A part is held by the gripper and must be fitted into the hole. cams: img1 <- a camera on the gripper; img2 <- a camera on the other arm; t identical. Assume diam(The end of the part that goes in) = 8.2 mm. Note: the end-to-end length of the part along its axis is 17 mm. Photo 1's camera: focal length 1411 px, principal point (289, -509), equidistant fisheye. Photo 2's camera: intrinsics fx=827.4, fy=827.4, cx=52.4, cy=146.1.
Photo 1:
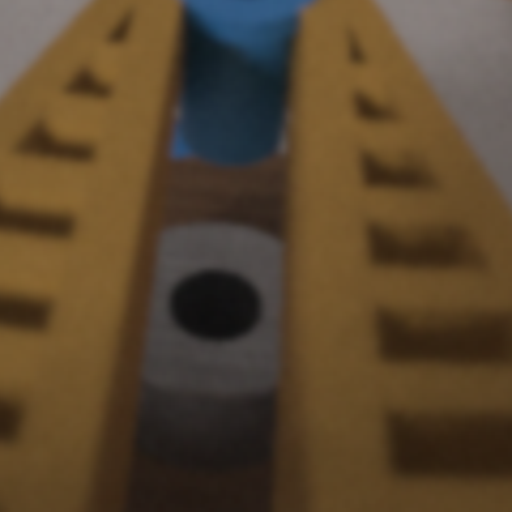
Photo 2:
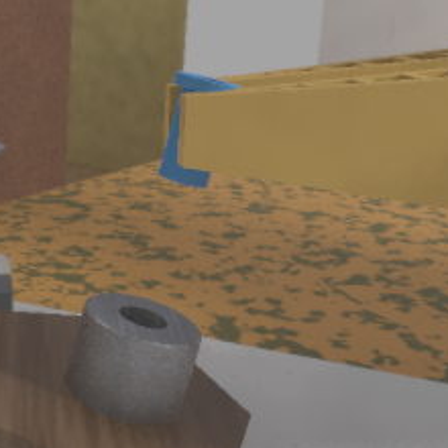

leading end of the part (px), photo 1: (231, 128)
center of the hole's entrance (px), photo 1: (215, 305)
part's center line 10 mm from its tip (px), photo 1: (239, 38)
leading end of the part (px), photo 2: (182, 179)
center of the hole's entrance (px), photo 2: (143, 317)
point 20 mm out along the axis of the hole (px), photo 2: (175, 205)
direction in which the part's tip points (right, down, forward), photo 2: [-0.24, 0.95, 0.18]
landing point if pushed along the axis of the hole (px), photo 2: (143, 317)
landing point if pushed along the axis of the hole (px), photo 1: (216, 305)
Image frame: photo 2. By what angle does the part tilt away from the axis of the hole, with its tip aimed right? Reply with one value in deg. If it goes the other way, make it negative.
0
